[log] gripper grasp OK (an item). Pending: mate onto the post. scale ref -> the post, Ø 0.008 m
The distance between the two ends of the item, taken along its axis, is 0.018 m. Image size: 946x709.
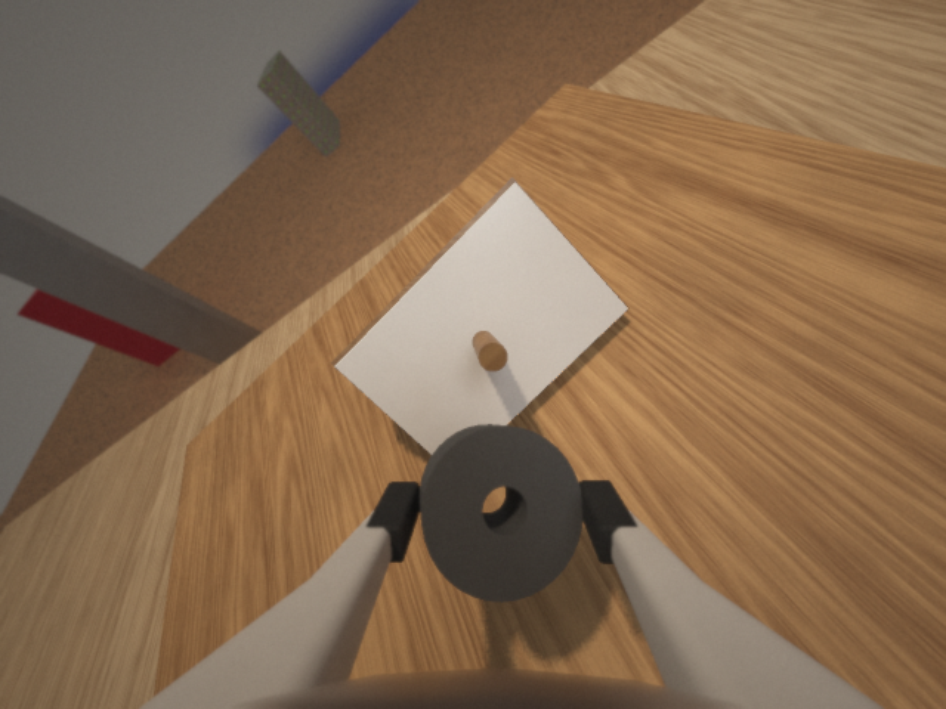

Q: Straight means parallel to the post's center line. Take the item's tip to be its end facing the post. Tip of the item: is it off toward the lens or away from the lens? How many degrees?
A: Away from the lens, 16°

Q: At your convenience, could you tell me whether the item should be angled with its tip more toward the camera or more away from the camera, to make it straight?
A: Toward

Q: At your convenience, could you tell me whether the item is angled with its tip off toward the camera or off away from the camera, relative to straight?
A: Away

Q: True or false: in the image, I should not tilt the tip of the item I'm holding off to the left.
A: True

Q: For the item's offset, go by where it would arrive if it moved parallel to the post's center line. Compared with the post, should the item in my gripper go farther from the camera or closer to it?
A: It should go closer to the camera.

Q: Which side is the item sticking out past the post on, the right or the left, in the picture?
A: left

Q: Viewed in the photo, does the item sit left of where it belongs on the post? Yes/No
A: Yes

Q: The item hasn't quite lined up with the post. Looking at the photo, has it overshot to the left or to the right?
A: It has overshot to the left.
